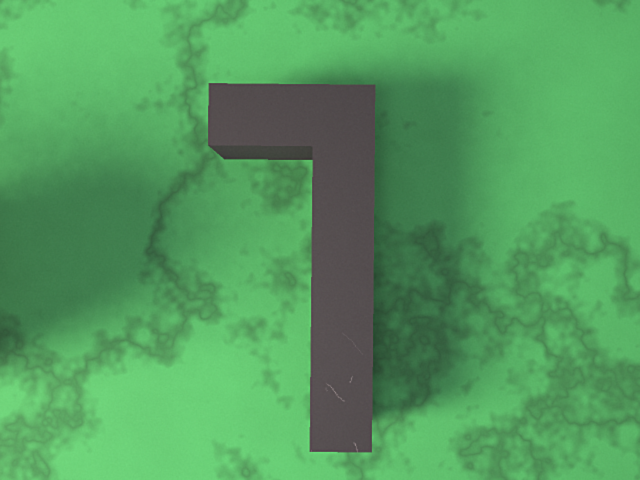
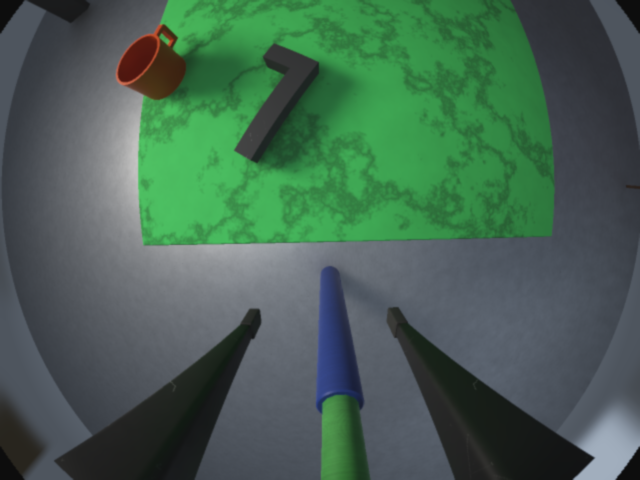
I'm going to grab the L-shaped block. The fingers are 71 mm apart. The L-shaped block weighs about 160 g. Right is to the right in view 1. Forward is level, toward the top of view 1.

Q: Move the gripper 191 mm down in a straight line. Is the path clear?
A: Yes.
